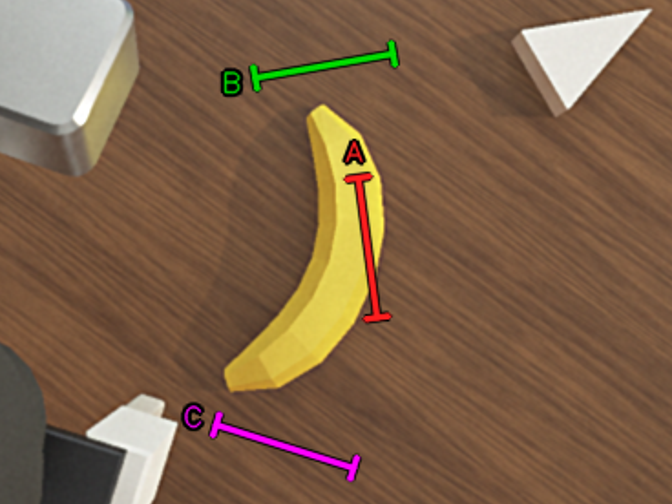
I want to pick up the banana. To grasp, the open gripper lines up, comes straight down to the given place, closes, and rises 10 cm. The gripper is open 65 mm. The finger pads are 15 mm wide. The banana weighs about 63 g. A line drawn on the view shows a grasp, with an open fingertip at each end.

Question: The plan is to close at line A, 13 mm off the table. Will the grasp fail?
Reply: Yes
